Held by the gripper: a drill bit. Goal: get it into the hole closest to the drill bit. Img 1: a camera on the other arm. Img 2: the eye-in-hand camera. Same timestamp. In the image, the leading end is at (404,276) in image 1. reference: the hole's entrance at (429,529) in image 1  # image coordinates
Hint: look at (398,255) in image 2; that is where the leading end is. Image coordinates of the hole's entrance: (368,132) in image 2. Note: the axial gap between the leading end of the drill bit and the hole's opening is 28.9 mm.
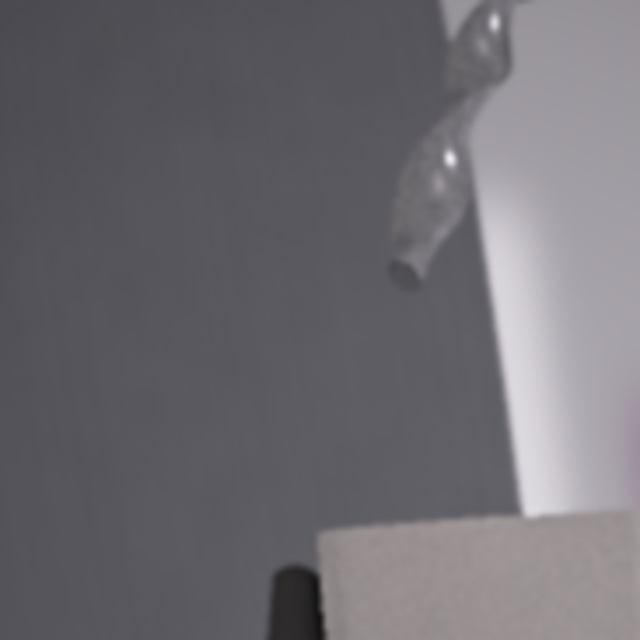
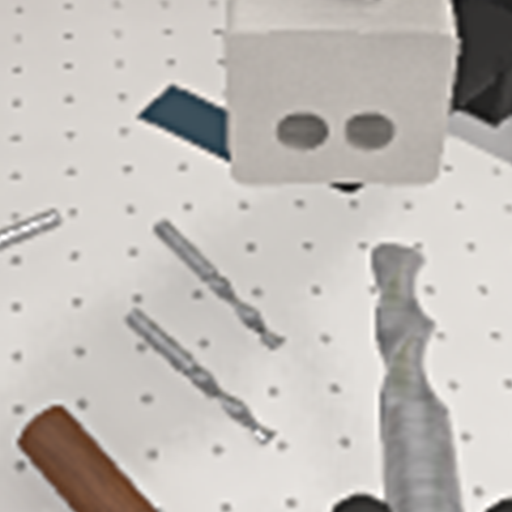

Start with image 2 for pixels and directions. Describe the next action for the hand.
Tilt the drill bit's rear end 22 degrees further from the camera, pivoting on its leading end. Move the drill bit 3.1 mm to the left and 0.9 mm nearer to the camera. Then push it straight in.

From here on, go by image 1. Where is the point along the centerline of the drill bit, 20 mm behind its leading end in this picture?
(452,138)

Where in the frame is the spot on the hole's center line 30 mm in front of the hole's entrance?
(405,277)

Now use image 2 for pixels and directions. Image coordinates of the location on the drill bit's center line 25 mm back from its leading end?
(406,333)

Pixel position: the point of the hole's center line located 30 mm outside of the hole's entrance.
(378,258)

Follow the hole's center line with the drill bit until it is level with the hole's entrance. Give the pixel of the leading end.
(387,134)

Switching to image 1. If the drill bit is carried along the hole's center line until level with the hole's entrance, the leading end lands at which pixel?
(428,528)
